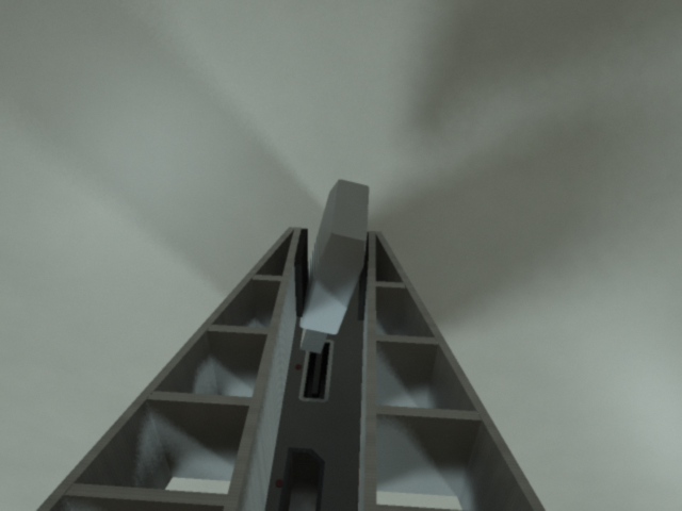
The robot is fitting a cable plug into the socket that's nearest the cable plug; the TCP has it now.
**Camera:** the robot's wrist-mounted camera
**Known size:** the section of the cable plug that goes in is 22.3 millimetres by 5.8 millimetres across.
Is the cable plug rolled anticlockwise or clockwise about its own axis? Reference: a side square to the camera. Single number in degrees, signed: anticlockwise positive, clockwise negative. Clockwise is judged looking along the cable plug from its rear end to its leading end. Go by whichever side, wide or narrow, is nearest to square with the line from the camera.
8.1

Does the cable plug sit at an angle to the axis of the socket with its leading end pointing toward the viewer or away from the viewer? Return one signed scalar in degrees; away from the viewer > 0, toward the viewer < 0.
7.6

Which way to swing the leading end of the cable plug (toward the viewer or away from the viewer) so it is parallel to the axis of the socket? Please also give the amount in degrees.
7.6° toward

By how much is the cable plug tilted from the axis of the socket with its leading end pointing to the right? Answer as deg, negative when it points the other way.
-11.8

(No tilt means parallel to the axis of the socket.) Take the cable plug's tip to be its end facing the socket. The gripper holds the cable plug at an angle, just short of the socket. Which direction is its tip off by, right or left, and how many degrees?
Left, 11.8 degrees

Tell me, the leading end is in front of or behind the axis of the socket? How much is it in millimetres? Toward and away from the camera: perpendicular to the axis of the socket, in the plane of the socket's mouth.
0.5 mm in front

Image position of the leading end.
(314, 320)

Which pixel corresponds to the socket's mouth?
(317, 368)

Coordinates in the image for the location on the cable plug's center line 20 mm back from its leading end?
(329, 274)

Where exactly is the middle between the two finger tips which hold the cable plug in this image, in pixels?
(334, 256)

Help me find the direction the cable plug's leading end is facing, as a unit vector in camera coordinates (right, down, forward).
[-0.24, 0.70, 0.68]

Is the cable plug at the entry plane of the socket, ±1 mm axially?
no

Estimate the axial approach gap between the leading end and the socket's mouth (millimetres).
21.7

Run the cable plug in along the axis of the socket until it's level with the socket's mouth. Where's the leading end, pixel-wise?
(314, 369)

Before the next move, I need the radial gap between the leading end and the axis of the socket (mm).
1.0

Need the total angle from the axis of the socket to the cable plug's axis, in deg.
14.0
